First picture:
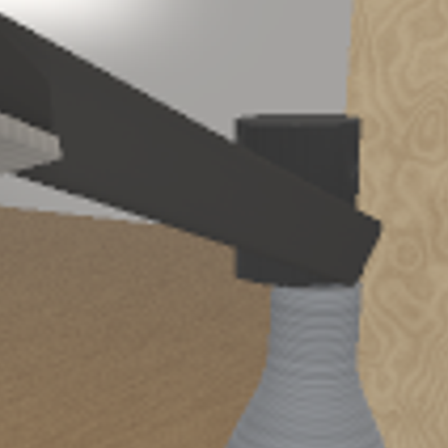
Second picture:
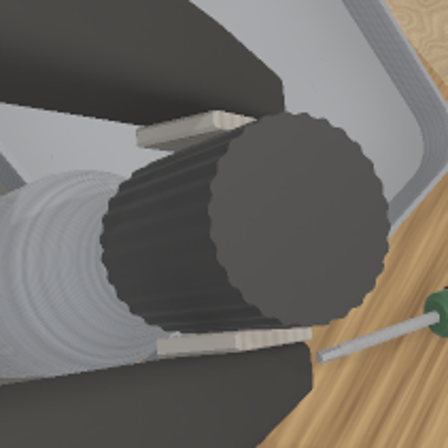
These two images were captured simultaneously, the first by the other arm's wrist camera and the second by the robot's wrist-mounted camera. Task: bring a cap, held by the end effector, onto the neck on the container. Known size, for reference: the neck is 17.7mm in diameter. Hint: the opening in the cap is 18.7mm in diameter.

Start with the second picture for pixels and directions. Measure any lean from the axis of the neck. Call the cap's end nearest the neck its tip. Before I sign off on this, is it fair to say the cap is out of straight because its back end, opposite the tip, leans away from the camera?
No

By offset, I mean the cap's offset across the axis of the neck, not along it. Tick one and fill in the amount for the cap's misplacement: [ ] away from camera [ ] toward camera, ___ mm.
Toward camera, 5 mm
